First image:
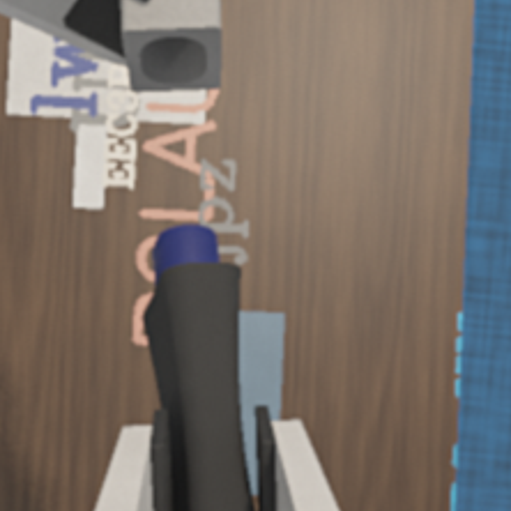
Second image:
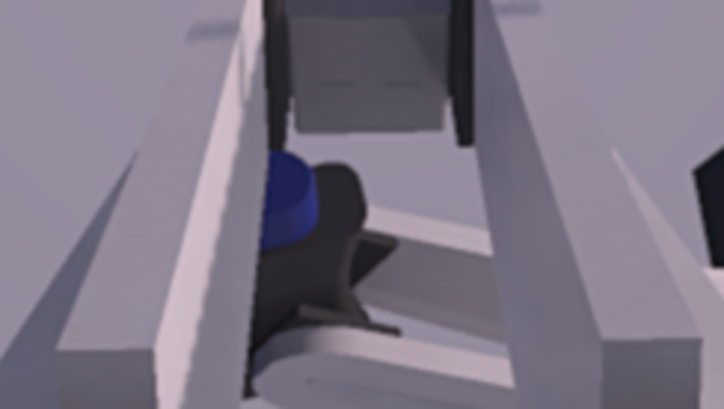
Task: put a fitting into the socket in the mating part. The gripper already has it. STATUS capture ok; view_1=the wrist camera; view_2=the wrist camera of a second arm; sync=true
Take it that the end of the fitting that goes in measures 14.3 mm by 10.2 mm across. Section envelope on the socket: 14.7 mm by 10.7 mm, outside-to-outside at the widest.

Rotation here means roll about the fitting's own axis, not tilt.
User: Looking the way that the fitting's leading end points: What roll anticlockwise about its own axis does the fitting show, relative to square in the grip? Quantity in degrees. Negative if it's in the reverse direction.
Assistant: -13
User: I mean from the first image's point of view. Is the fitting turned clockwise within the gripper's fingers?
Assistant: yes
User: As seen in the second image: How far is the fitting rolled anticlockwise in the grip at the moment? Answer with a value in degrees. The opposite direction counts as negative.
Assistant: 13
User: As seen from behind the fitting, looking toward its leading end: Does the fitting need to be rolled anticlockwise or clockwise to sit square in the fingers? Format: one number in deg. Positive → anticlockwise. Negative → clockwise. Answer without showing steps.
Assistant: 13
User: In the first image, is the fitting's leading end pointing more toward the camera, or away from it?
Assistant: away
